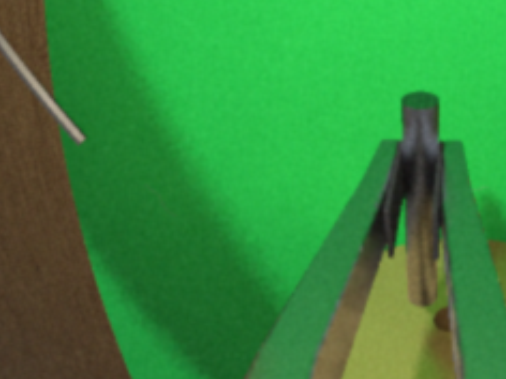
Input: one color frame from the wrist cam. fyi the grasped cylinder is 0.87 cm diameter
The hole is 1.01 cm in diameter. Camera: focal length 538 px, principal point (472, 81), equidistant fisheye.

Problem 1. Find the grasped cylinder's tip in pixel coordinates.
(422, 296)
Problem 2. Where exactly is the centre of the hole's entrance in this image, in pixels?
(449, 318)
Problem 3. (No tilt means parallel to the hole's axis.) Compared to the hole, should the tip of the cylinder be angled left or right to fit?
Right.
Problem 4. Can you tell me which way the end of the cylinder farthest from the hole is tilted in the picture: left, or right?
Right
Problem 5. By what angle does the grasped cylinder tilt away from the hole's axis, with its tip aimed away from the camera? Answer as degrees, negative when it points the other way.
-1
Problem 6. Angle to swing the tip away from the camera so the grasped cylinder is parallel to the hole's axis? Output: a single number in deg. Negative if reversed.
1
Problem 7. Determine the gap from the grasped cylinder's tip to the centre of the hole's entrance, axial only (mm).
11.7 mm
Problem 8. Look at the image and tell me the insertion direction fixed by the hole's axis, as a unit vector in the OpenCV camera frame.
[0.12, 0.87, 0.48]
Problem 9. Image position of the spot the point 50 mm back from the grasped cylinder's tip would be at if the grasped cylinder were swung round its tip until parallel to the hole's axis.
(384, 163)
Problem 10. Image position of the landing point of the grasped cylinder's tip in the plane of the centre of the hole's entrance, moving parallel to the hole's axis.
(429, 318)
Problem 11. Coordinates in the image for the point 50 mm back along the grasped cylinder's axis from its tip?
(420, 156)
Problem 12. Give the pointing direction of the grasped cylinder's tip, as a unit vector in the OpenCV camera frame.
[-0.04, 0.90, 0.43]
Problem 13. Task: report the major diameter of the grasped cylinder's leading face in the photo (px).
30 px
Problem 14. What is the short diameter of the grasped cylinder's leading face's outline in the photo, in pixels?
21 px
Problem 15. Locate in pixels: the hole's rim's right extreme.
(465, 314)
